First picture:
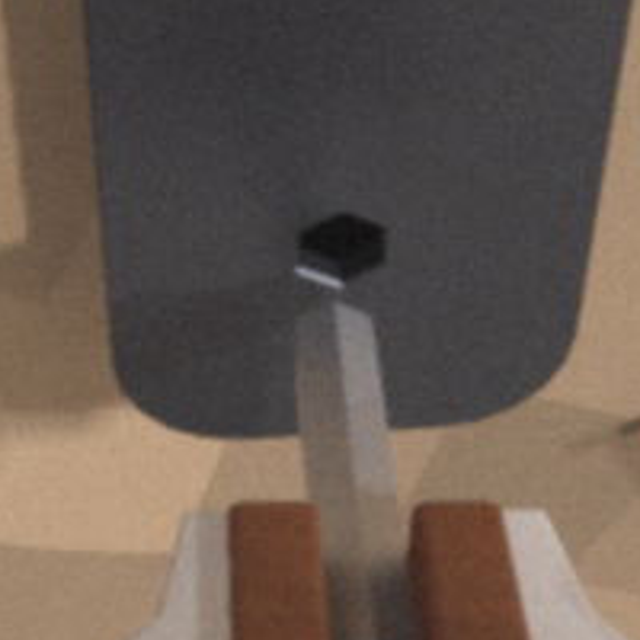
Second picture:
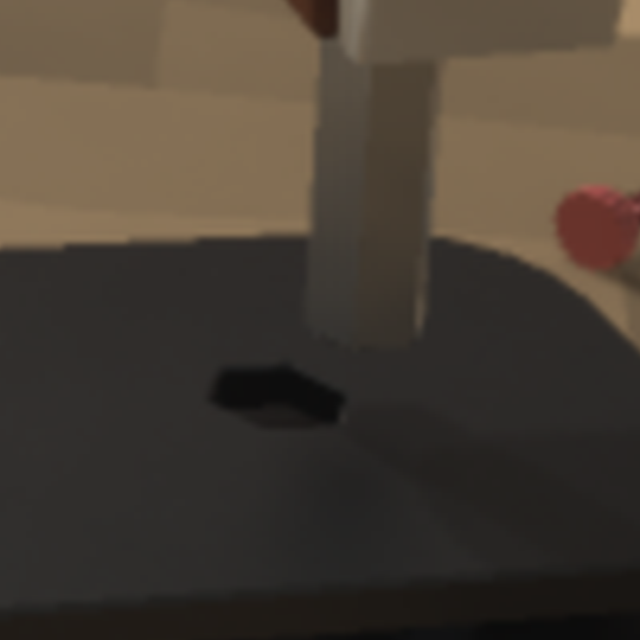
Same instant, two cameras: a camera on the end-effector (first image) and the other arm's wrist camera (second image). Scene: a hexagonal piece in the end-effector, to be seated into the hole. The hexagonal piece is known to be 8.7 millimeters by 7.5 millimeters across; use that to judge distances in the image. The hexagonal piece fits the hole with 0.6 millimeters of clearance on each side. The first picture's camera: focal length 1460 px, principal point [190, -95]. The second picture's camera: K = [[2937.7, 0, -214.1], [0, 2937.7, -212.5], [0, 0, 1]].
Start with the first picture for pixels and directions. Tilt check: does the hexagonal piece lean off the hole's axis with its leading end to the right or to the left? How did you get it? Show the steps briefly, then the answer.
Leading end at [331, 331]
30 mm back along its center line: [362, 604]
If it were straight, that would be at [381, 614]
The difference has a component of 16.7 px to the left
At about 12.22 px/mm, that's 16.7 / 12.22 = 1.4 mm
Its tail end leans asin(1.4 / 30) = 3° that way, so its leading end points to the right
Answer: right

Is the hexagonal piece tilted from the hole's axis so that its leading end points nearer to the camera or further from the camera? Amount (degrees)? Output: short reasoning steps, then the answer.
If it were straight, the hexagonal piece would be seen about 49° from end-on
It's seen about 46° from end-on
Its tail end leans 49 - 46 = 3° nearer to the camera, so its leading end points further from the camera
Answer: 3° further

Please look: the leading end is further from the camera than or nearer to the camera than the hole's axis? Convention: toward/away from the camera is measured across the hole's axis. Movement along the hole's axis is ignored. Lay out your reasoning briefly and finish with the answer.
The first picture: leading end at [331, 331], hole at [341, 249]
The second picture: leading end at [363, 324], hole at [278, 395]
Let g be the gap along the axis, d the offset away from the first picture's camera, and s the offset to the right in the first picture
s ≈ -2.5 mm
In the first picture it looks 7.5 mm out along the axis: 0.72 g + 0.69 d + 0.01 s = 7.5
In the second picture it looks 5.3 mm across the axis (right is positive): 0.86 d - 0.52 s = 5.3
Solving: g = 6.0 mm, d = 4.7 mm
Answer: further
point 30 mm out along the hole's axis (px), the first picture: [393, 510]
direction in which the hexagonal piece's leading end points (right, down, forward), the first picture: [0.00, -0.49, 0.87]
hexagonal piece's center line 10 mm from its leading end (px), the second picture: [372, 193]
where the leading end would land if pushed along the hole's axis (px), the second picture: [356, 403]
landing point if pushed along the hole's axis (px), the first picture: [323, 285]
